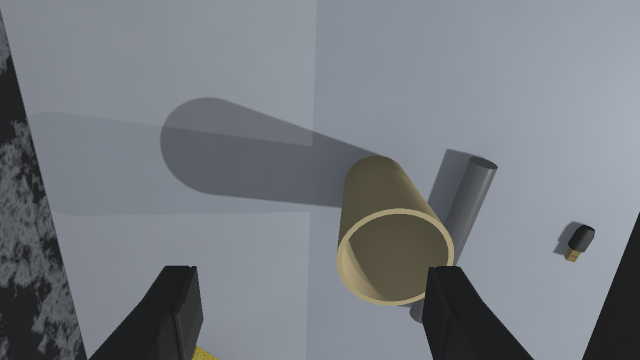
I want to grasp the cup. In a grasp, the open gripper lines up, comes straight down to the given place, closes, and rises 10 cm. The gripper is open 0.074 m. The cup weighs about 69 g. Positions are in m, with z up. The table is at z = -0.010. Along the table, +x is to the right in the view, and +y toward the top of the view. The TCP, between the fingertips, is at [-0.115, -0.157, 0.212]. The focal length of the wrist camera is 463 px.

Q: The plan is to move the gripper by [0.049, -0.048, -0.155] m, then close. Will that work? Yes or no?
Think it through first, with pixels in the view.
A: Open fingertips: [331, 198] and [441, 198]
Their height above the table: 0.067 m
Way in: clear.
The fingers overlap it by 0.039 m from their tips.
Width at the pads: 0.063 m
Once gripped, the pads press on it about 20° from head-on.
Weight: about 69 g
Center of mass: [383, 215], 0.024 m horizontally from the middle of where it's gripped
The pads can hold that.
Answer: Yes
